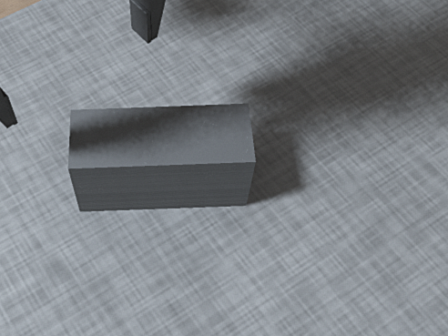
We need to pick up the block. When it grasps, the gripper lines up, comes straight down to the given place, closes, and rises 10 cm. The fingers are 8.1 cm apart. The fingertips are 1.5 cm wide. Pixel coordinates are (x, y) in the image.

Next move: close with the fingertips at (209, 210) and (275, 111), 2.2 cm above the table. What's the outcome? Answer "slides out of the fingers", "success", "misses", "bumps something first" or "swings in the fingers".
slides out of the fingers
